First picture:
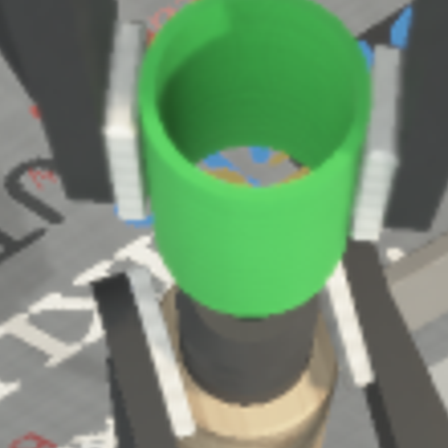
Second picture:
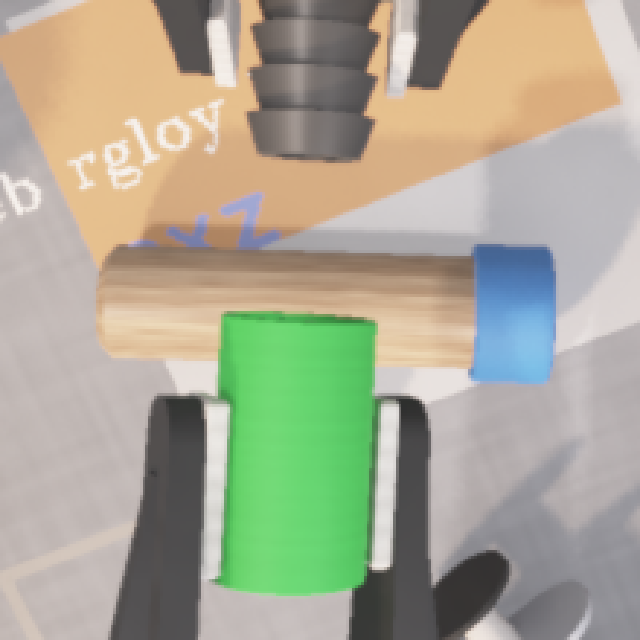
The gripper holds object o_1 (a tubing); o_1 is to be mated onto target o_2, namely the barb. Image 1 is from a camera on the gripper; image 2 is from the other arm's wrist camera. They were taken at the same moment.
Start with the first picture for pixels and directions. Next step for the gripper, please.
It's lined up and straight, so guide it straight on.
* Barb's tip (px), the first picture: (248, 287)
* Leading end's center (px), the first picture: (250, 225)
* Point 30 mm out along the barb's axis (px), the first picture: (253, 170)
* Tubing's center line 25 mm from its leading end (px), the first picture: (255, 107)
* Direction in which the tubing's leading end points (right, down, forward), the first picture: [-0.08, 0.25, 0.97]
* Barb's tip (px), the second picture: (308, 157)
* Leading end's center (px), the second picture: (299, 316)
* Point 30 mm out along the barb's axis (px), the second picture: (293, 433)
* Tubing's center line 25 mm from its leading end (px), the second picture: (286, 548)
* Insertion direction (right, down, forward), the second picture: [0.05, -1.00, 0.04]
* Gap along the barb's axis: 17 mm
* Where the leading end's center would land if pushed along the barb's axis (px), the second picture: (308, 157)
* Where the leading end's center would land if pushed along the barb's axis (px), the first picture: (248, 287)
